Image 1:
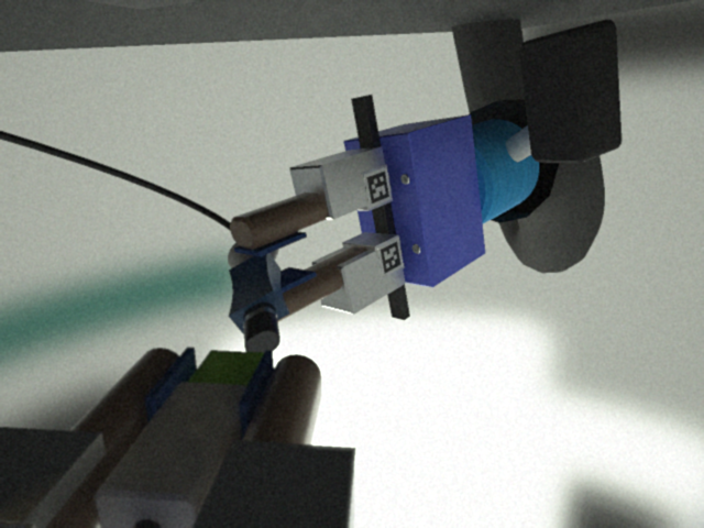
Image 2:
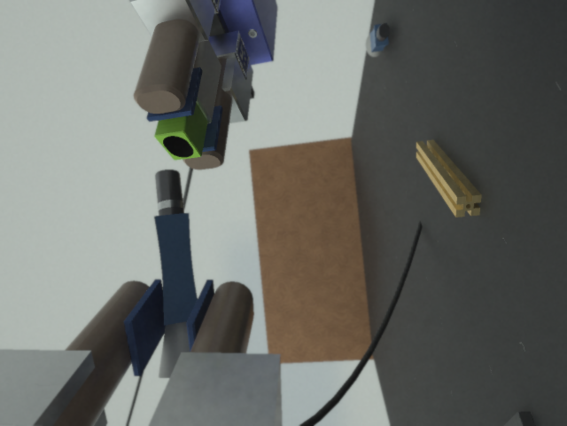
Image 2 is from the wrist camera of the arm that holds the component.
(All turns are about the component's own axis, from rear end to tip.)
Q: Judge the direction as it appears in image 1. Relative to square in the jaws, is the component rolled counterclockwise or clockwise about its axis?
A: counterclockwise

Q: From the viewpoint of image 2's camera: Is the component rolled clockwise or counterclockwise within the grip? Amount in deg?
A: clockwise, 18°

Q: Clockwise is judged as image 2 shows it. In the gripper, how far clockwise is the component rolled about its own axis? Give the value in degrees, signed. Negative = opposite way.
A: +18
